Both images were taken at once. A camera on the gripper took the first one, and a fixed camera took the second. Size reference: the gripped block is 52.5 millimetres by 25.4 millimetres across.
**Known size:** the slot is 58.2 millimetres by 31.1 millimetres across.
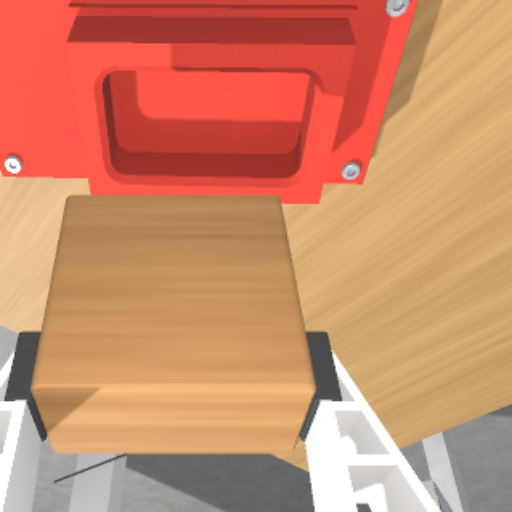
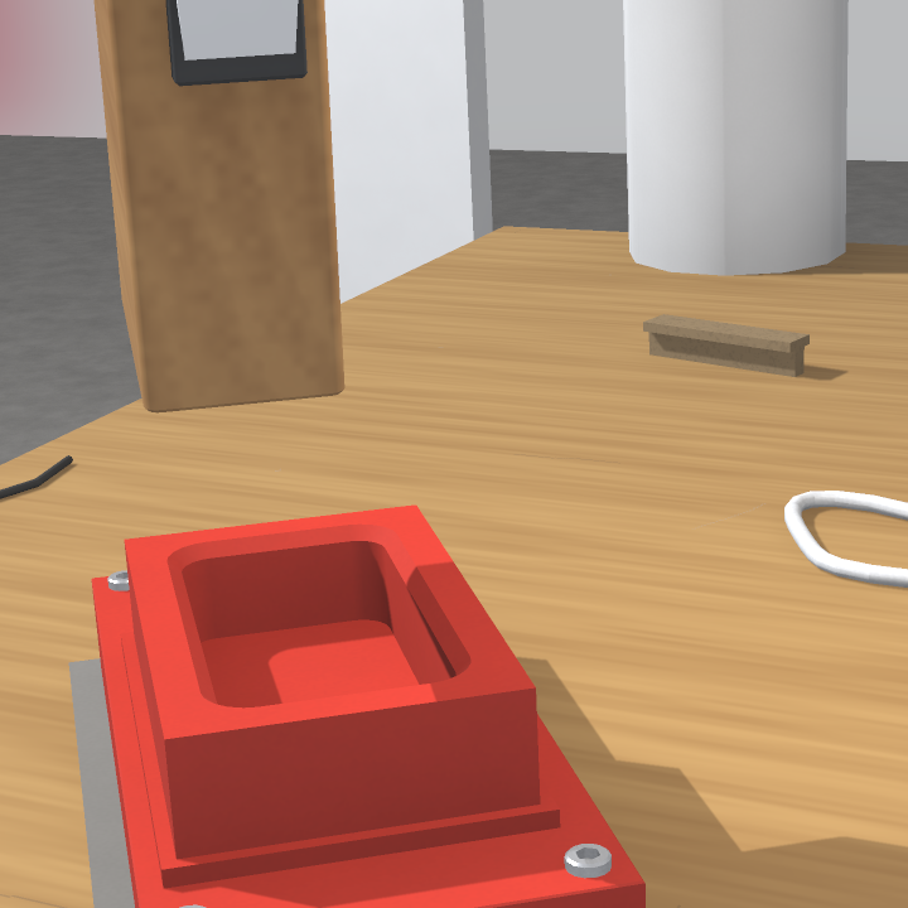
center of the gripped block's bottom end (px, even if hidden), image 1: (173, 236)
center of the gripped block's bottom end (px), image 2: (225, 343)
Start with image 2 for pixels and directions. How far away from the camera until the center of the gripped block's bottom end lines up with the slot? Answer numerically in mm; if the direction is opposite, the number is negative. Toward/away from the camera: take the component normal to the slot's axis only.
-6.6
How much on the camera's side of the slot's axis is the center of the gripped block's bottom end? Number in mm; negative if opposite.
-6.6
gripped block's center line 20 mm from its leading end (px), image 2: (214, 200)
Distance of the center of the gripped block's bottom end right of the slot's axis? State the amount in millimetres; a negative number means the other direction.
-8.5
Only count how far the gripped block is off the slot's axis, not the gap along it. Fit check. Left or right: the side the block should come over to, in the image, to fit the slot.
Right
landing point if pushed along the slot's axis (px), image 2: (246, 593)
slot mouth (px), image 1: (206, 132)
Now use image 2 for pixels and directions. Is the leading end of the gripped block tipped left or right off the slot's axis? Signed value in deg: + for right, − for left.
-0.6
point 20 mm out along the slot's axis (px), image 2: (297, 469)
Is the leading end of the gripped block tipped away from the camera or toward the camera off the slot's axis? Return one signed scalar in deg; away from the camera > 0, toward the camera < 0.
3.3
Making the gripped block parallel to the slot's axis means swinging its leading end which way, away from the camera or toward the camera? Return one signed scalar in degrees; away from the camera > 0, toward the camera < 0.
-3.3
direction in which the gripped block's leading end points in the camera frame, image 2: [0.03, 0.93, 0.36]
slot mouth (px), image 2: (307, 605)
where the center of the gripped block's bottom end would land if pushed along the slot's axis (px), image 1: (180, 156)
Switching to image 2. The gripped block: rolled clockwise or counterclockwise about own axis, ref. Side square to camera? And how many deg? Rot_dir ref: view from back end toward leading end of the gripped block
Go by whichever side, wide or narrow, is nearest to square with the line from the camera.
4.6° counterclockwise
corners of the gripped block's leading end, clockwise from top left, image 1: (67, 195), (279, 195), (265, 271), (81, 271)
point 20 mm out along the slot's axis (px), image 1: (204, 172)
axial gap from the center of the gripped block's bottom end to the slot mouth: 36.8 mm
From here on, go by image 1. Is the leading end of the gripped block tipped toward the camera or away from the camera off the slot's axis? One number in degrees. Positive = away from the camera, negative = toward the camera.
0.4
